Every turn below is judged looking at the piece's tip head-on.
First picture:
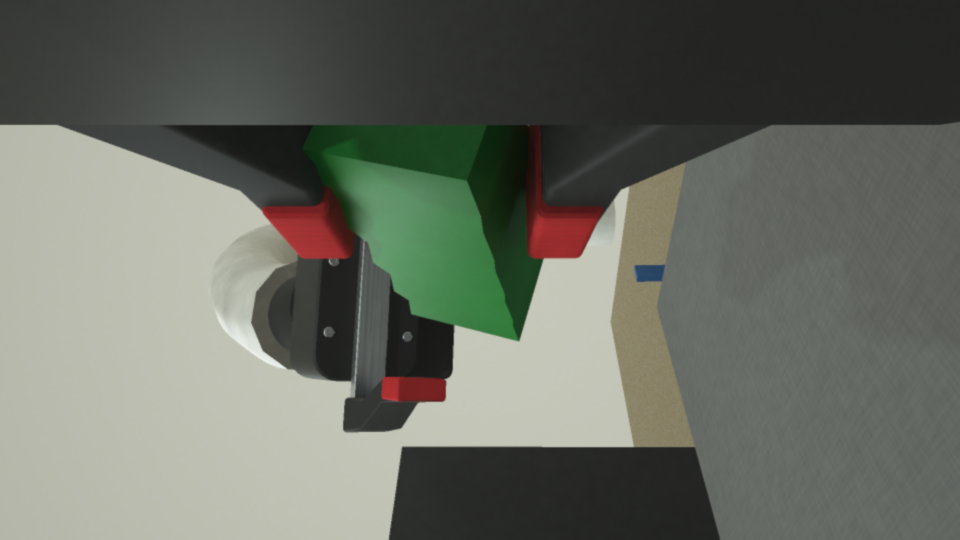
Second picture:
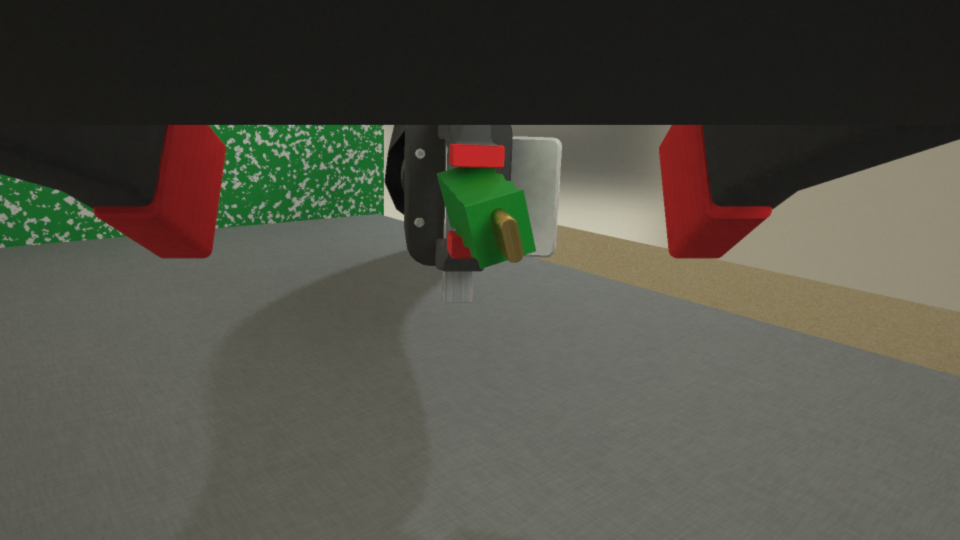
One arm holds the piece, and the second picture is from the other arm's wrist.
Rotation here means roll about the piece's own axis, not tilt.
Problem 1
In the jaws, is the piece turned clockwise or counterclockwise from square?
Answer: Counterclockwise
